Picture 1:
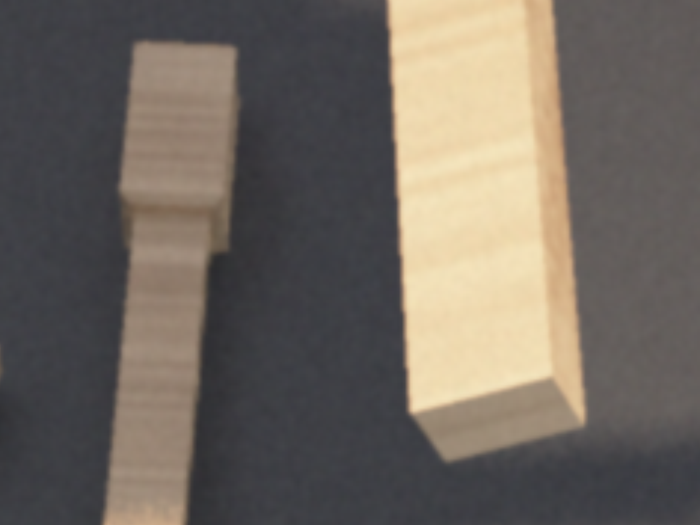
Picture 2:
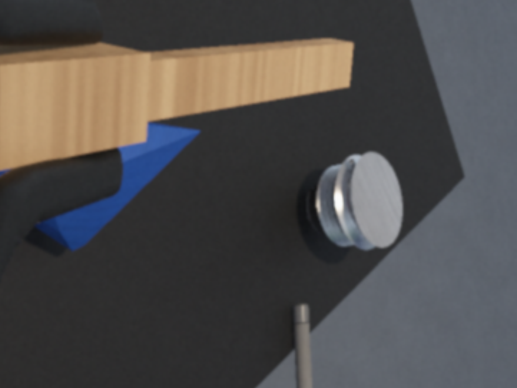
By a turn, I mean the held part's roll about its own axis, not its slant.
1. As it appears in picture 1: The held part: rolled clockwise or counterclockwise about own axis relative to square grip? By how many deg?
15.2° counterclockwise

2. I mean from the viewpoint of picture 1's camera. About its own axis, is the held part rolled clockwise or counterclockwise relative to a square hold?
Counterclockwise

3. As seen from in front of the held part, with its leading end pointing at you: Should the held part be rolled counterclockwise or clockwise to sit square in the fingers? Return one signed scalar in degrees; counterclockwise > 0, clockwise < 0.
-15.2

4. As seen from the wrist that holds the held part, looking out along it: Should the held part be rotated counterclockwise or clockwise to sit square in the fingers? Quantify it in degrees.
15.2° counterclockwise
